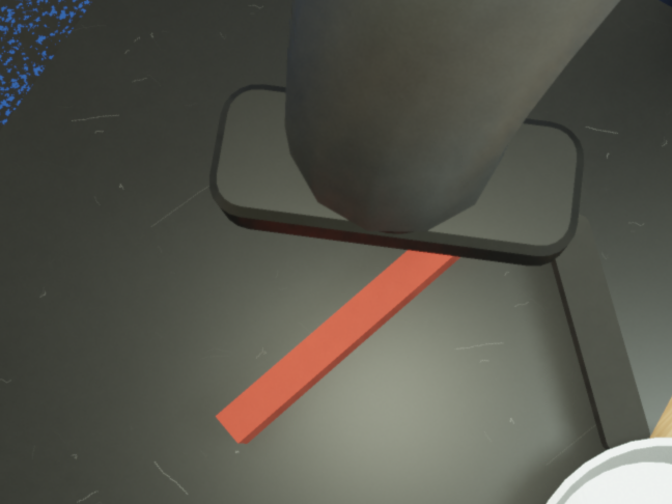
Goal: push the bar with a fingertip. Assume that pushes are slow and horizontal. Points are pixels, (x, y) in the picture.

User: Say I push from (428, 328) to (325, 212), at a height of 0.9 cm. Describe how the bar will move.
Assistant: It slides, and turns counterclockwise by about 45° (seen from above).
